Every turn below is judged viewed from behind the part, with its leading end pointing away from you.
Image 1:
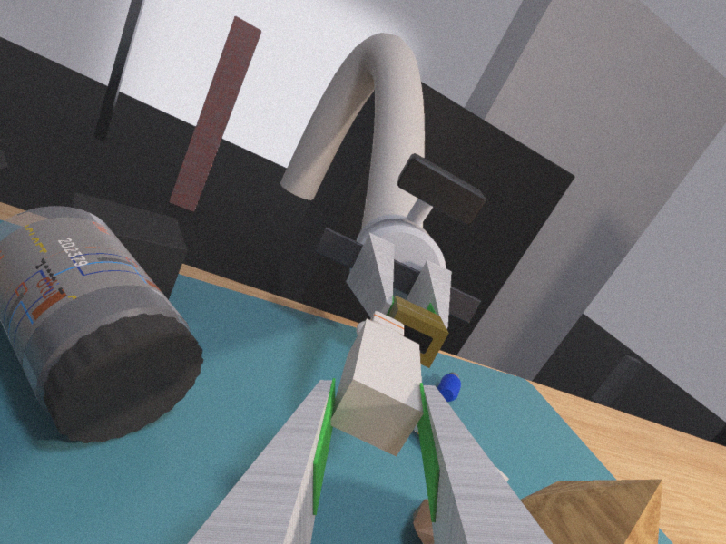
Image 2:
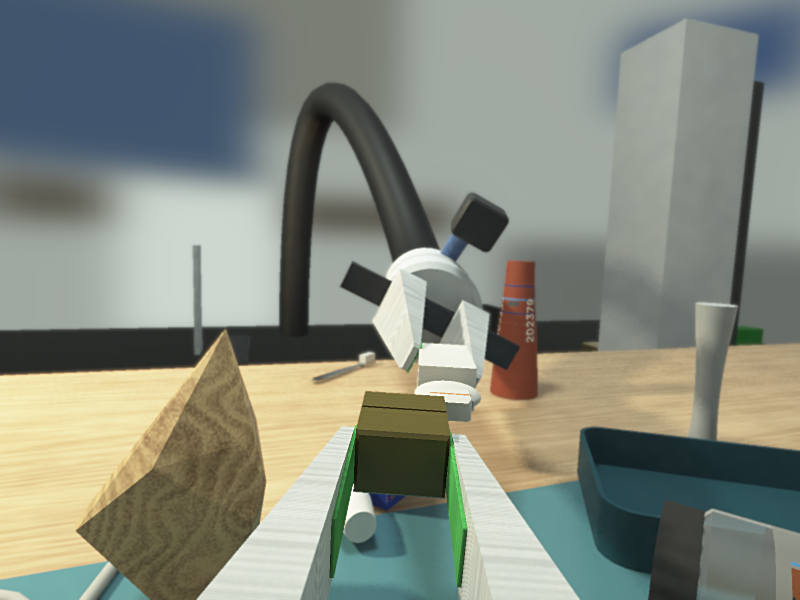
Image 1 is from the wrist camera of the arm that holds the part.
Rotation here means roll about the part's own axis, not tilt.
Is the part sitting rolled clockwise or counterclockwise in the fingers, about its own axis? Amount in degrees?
Clockwise, 24.0 degrees
